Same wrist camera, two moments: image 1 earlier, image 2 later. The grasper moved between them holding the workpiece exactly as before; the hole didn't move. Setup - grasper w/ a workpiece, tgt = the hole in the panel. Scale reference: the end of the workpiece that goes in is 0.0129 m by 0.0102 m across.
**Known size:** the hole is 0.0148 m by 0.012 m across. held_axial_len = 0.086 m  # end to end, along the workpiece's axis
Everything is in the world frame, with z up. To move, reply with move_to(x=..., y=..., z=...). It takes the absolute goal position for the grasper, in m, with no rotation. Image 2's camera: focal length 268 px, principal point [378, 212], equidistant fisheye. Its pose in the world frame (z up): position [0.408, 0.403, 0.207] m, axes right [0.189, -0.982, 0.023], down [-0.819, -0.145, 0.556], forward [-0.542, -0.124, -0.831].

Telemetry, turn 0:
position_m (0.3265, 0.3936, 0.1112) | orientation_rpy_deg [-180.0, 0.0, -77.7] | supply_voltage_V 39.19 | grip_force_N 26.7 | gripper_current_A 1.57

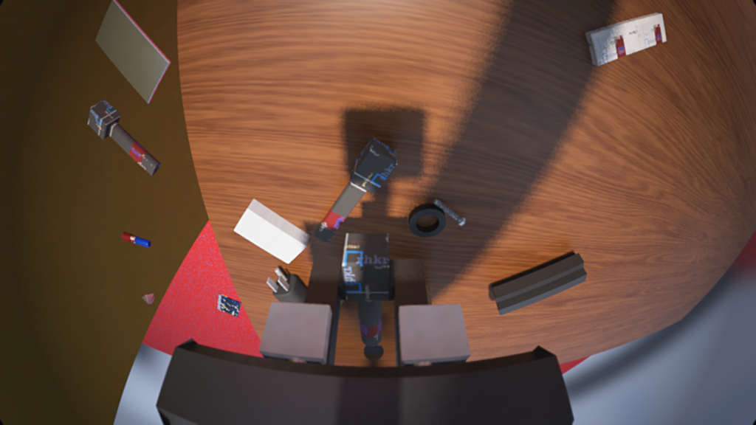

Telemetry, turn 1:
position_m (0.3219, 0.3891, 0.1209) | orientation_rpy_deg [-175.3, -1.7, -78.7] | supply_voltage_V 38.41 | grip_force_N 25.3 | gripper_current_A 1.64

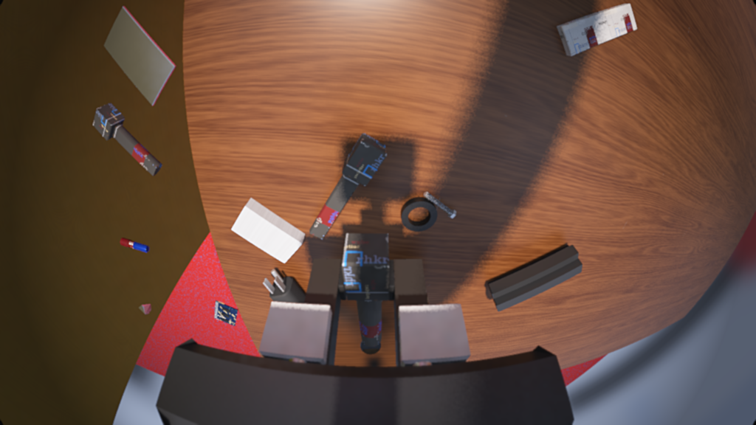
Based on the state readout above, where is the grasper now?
(0.3219, 0.3891, 0.1209)
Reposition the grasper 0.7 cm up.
move_to(x=0.3219, y=0.3891, z=0.1279)
